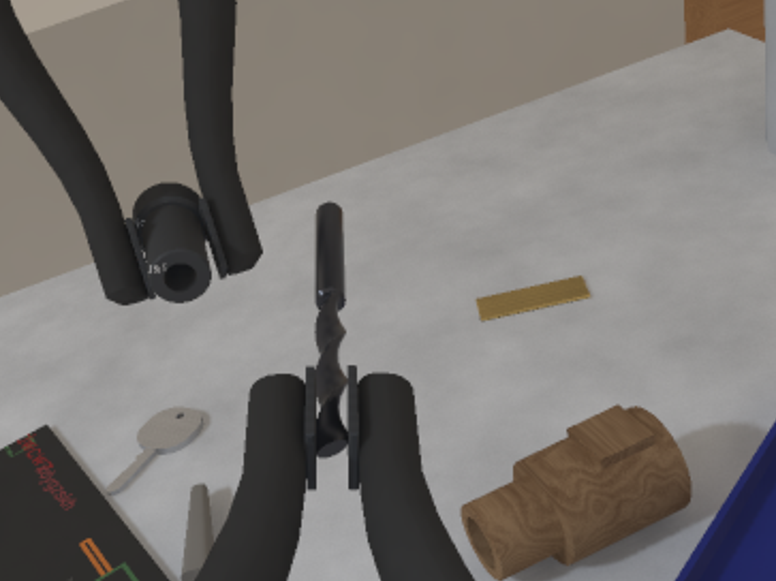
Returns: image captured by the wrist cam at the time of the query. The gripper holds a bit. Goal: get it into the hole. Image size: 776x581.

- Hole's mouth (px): (180, 277)
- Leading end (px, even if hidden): (329, 213)
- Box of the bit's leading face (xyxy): [318, 203, 340, 222]
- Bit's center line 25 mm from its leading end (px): (330, 291)
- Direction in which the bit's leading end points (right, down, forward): [-0.01, -0.66, 0.75]
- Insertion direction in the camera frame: [-0.21, -0.65, 0.73]
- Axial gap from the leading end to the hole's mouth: 0.0033 m
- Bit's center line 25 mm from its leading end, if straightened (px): (360, 289)

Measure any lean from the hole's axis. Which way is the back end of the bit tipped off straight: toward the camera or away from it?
The back end is tipped toward the camera.

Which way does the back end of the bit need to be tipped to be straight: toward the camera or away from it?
The back end needs to be tipped away from the camera.

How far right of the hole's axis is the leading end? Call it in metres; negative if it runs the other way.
0.0289

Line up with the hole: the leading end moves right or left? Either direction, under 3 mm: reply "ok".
Left

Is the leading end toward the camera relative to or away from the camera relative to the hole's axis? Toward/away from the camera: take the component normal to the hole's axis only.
Toward

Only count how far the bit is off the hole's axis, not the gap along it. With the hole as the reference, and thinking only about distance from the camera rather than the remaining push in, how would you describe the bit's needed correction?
Further from the camera
